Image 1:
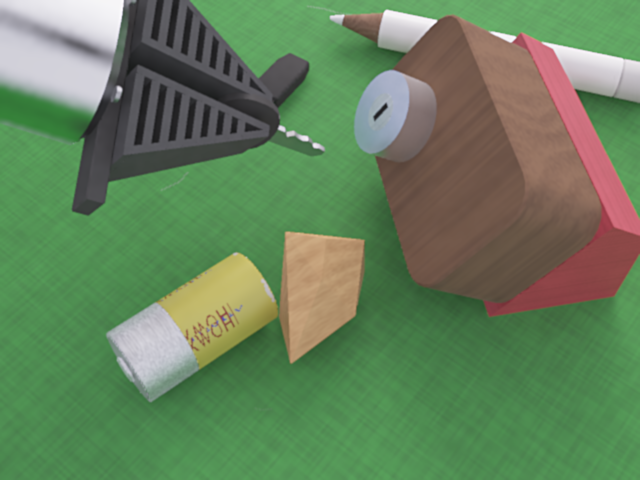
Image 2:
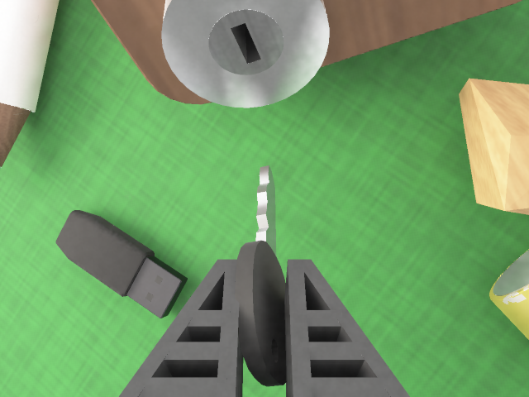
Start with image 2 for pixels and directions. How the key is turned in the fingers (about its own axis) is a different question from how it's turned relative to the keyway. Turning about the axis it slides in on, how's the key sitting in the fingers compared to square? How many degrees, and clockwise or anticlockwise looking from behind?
18 degrees anticlockwise
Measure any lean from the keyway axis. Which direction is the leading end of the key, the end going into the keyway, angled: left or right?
right
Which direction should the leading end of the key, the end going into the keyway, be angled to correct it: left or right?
left
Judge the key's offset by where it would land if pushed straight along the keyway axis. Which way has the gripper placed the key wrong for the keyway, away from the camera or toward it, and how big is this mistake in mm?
Away from the camera, 32.4 mm.
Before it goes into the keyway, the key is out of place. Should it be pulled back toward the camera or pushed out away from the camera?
Pulled back
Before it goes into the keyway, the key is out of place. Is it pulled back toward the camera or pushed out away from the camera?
Pushed out
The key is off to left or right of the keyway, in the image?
Right
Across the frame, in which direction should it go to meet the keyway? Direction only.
left
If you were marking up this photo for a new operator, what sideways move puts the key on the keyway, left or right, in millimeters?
Left, 2.1 mm
